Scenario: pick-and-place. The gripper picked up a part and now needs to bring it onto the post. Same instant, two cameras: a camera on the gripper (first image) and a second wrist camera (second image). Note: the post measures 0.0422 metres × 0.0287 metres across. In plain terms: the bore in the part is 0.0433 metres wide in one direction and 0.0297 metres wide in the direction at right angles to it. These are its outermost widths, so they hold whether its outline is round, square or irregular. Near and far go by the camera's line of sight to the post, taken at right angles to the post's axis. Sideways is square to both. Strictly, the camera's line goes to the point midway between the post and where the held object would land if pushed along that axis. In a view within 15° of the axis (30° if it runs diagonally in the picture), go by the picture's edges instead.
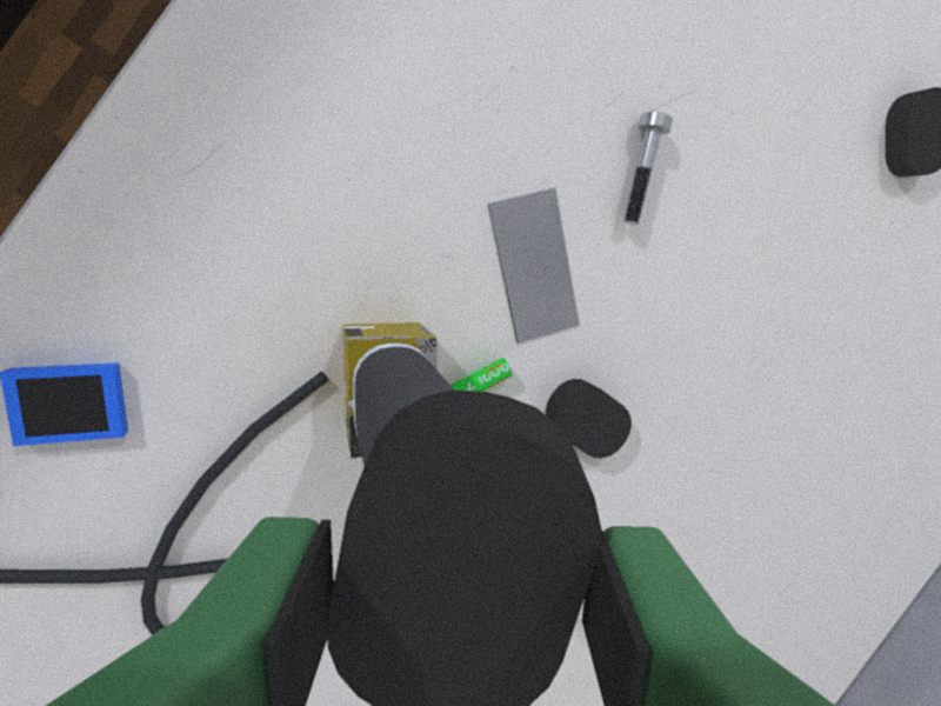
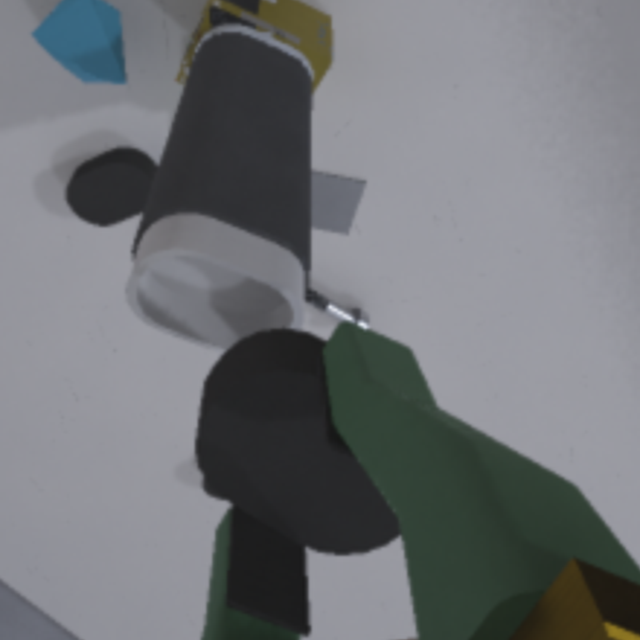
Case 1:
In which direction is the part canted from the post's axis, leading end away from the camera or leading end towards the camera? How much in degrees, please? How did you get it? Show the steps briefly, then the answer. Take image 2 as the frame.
If it were straight, the part would be seen about 56° from end-on
It's seen about 40° from end-on
Its rear end leans 56 - 40 = 16° towards the camera, so its leading end points away from the camera
Answer: away, 16 degrees
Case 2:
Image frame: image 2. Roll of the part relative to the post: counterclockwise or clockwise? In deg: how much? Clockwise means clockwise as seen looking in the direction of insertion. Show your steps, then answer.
Across its leading end, its midline runs from (219, 357) to (397, 472)
Matched to the post, that would run from (208, 373) to (409, 458)
So it's rolled about 11° clockwise
Answer: clockwise, 11 degrees
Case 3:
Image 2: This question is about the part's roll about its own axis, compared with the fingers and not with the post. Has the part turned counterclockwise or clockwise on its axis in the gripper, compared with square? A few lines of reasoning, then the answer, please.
Across its leading end, its midline runs from (219, 357) to (397, 472)
Square in the fingers, that would run from (208, 373) to (409, 458)
So it's rolled about 11° clockwise
Answer: clockwise
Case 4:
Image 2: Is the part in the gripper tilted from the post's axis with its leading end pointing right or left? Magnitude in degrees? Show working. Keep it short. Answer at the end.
Leading end at (310, 416)
10 mm back along its center line: (313, 454)
If it were straight, that would be at (310, 464)
The difference has a component of 2.1 px right
At about 5.34 px/mm, that's 2.1 / 5.34 = 0.4 mm
Its rear end leans asin(0.4 / 10) = 2° that way, so its leading end points left
Answer: left, 2 degrees
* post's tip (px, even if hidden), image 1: (466, 554)
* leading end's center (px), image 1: (461, 531)
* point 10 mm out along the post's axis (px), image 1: (480, 583)
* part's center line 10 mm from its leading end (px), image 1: (460, 575)
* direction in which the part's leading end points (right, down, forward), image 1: [0.00, -0.27, 0.96]
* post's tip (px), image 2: (214, 306)
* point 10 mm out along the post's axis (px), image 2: (209, 341)
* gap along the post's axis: 25.6 mm
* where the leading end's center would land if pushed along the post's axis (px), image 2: (311, 316)
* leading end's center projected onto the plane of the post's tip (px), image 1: (428, 463)
